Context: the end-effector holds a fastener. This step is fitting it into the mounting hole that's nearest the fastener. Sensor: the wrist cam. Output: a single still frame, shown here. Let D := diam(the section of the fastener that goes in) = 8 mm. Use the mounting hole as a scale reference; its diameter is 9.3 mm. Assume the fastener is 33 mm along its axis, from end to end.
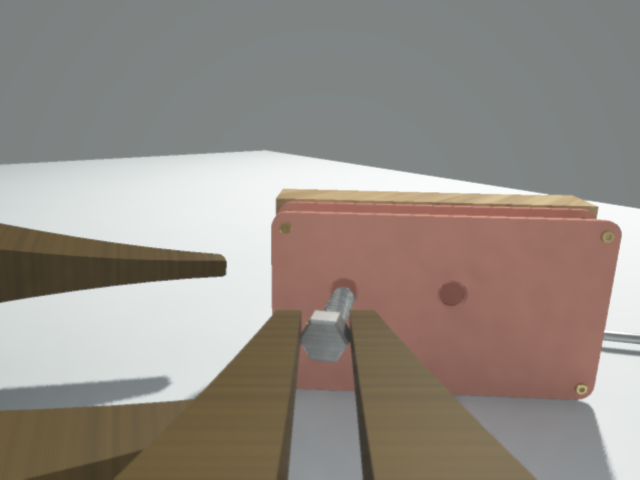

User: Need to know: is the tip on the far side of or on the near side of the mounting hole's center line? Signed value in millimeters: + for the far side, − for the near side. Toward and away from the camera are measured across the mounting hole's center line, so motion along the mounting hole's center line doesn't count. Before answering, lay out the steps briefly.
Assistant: Tip at [343, 297], mounting hole at [343, 292]
Gap along the axis ≈ 16.1 mm
Pushed straight in, it lands at [343, 280]
Its miss has a component of 11.4 px to the near side
Scale that way ≈ 2.54 px/mm
Offset = 11.4 / 2.54 = 4.5 mm
Answer: -4.5
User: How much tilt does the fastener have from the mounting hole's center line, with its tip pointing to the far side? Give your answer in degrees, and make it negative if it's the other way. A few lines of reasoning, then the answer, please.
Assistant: Tip at [343, 297]
30 mm back along its center line: [324, 338]
If it were straight, that would be at [342, 338]
The difference has a component of 0.3 px to the far side
At about 3.27 px/mm, that's 0.3 / 3.27 = 0.1 mm
Its tail end leans asin(0.1 / 30) = 0° that way
Answer: 0
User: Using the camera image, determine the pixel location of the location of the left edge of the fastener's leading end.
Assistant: [332, 296]
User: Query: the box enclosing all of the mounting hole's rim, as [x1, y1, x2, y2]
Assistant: [331, 280, 356, 303]
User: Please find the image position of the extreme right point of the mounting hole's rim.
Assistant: [356, 292]
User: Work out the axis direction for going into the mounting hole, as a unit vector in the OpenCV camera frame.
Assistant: [0.04, -0.26, 0.97]
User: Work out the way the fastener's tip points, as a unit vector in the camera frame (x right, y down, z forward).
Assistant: [0.21, -0.26, 0.94]
